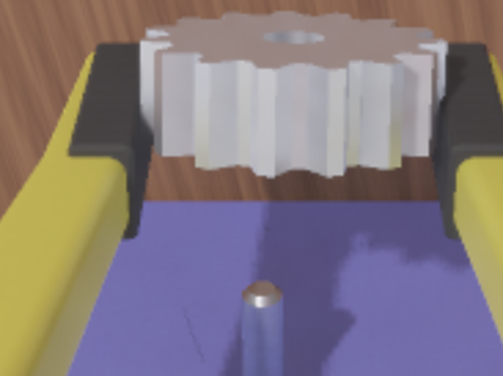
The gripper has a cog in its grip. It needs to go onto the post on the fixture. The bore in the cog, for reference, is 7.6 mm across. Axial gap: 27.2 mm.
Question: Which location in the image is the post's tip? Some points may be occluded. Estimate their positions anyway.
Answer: [262, 288]
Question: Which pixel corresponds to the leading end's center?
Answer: [291, 133]
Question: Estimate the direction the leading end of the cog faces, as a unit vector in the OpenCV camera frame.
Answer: [-0.02, 0.97, 0.23]
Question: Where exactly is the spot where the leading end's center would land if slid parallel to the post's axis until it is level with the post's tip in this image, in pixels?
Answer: [291, 310]
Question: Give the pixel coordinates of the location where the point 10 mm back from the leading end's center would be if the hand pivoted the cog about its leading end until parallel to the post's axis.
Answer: [291, 62]
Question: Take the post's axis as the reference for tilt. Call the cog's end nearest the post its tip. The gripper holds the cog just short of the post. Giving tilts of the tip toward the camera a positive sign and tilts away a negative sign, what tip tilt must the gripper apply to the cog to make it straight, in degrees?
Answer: -15°
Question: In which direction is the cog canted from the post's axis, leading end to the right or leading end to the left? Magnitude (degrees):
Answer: Left, 1°
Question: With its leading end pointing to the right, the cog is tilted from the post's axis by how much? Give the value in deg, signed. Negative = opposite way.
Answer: -1
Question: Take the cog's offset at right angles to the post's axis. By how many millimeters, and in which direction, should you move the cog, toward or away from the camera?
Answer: 4.8 mm away from the camera
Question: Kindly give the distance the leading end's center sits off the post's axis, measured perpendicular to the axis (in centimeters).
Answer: 0.63 cm
